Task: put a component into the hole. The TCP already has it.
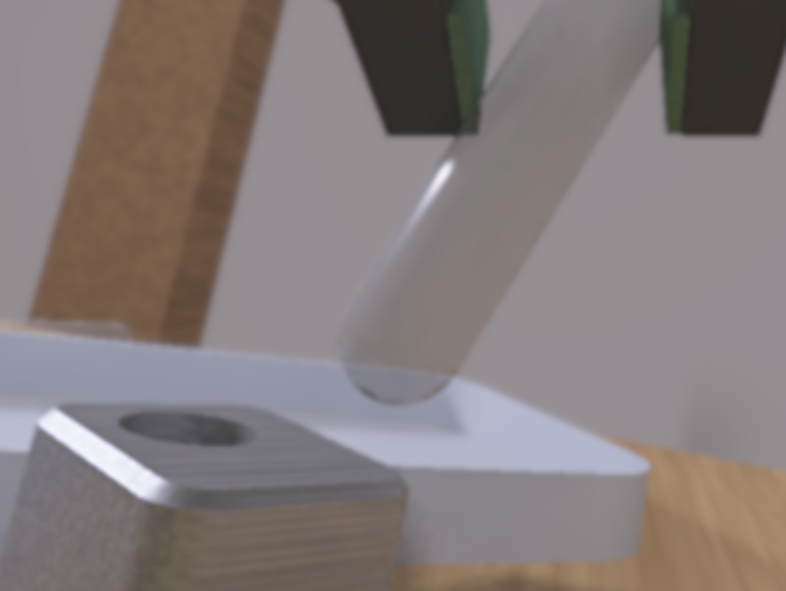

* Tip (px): [367, 393]
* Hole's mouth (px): [191, 428]
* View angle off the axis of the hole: 78 degrees
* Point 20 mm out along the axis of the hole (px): [234, 249]
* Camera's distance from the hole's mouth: 12.2 cm
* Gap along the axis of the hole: 7.0 mm
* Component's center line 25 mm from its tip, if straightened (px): [413, 176]
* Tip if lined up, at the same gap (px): [206, 364]
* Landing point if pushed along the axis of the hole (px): [354, 458]

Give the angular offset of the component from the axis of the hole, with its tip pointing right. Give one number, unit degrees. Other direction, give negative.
-21

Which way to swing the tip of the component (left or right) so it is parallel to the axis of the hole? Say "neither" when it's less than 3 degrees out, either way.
Right
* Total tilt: 22 degrees
